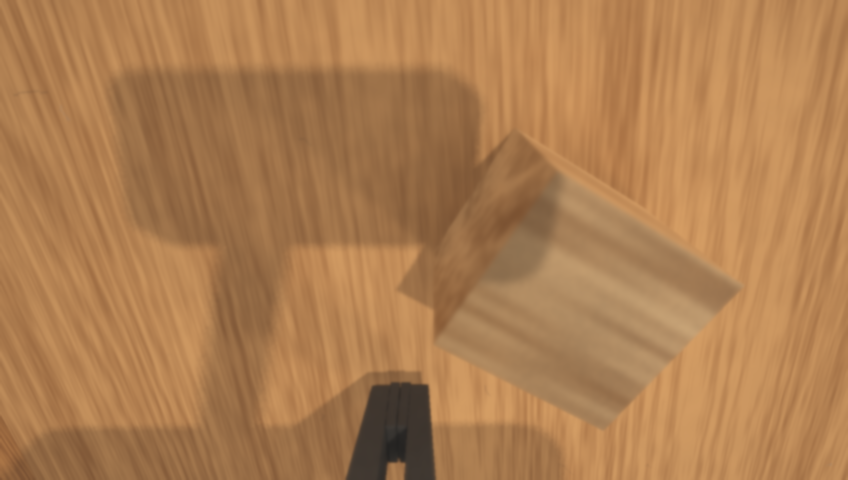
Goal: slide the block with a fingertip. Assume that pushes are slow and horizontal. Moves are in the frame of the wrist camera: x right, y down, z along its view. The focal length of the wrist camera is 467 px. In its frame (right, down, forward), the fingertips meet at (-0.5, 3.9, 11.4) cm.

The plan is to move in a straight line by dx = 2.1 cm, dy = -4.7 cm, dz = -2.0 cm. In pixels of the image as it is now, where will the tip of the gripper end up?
(498, 198)

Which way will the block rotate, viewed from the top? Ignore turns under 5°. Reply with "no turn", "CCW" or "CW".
CW

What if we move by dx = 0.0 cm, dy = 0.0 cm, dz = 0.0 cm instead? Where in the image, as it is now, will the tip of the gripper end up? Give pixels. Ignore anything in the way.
(401, 397)

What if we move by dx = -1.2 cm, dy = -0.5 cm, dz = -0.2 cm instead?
(351, 378)

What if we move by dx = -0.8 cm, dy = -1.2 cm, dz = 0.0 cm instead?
(369, 350)
